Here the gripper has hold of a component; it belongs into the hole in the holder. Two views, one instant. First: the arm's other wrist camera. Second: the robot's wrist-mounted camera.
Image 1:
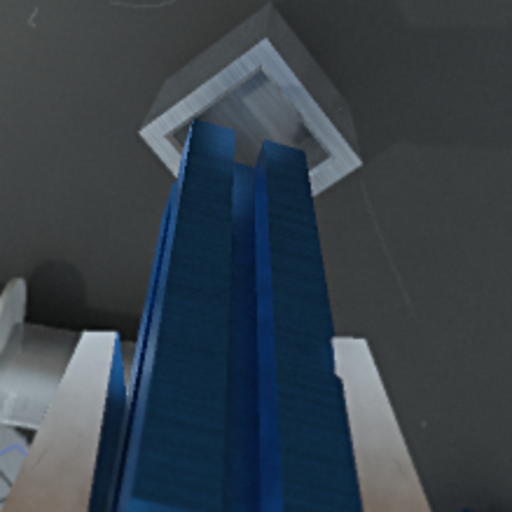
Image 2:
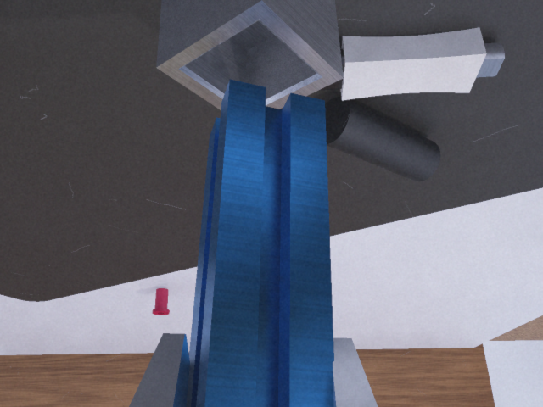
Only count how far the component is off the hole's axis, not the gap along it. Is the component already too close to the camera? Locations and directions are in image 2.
Yes

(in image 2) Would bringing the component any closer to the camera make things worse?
Yes

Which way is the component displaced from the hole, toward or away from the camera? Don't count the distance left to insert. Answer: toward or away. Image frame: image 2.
toward

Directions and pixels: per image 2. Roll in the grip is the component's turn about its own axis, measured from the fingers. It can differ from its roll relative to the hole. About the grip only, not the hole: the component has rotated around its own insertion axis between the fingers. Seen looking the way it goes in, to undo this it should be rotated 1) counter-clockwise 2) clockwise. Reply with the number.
1

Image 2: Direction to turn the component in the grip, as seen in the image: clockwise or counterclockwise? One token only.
counterclockwise

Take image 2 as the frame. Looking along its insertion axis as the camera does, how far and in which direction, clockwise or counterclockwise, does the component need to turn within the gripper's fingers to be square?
It needs to turn 16° counterclockwise in the fingers.

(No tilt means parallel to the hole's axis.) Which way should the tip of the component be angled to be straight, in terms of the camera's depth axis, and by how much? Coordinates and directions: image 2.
Toward the camera, 3°

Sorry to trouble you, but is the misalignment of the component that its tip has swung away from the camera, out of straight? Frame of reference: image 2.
Yes

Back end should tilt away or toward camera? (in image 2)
away

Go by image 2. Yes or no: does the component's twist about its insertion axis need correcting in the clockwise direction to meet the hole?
Yes

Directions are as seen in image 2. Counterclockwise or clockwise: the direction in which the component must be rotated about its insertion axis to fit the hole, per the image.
clockwise

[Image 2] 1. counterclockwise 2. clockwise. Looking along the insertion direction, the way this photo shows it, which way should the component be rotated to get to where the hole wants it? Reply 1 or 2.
2

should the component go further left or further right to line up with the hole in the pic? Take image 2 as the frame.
further left

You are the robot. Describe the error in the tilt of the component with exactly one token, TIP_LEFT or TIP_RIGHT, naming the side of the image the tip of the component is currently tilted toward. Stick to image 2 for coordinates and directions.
TIP_RIGHT

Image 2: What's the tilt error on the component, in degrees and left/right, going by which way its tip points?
3° right

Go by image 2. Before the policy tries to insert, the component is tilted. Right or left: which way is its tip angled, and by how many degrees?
Right, 3 degrees
